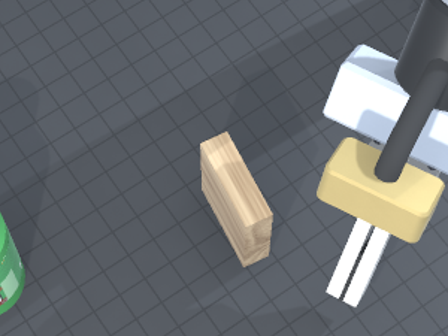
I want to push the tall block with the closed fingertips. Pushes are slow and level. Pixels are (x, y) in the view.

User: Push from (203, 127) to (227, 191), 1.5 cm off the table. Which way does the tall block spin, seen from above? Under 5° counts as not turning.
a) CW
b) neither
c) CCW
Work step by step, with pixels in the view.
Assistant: In the view, it goes mostly down.
The center of mass is at (235, 201). Projected to the push's height, it's at (235, 213).
The push's line passes through the center of mass.
Pushing down, through the center of mass, slides it with almost no turn.
Answer: b
